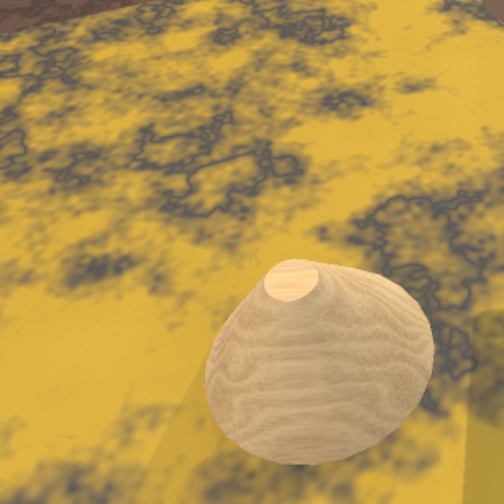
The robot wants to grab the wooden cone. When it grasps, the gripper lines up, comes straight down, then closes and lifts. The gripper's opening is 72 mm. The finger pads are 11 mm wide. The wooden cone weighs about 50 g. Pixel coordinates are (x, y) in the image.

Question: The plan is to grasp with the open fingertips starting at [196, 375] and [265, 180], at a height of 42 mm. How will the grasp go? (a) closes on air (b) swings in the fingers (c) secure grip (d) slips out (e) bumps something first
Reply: a
